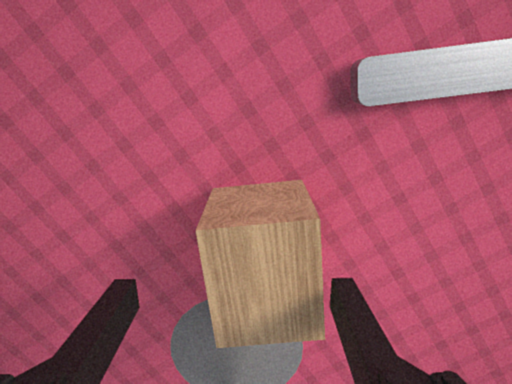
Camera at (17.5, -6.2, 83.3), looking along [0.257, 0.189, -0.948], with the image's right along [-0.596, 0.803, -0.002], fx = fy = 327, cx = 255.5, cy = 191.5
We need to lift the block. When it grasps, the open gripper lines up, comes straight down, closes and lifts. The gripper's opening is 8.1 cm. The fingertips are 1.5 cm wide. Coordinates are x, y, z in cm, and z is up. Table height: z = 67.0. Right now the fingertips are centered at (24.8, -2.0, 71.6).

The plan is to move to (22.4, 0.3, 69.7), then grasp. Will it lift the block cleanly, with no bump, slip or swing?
No
